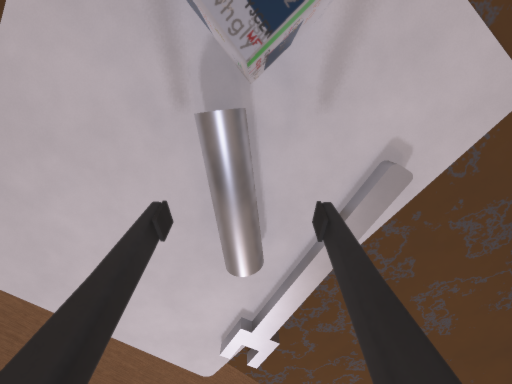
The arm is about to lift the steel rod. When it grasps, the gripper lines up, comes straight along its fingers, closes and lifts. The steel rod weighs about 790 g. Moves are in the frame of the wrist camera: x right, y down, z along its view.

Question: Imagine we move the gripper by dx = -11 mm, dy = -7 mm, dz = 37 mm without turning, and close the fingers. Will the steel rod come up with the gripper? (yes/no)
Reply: yes
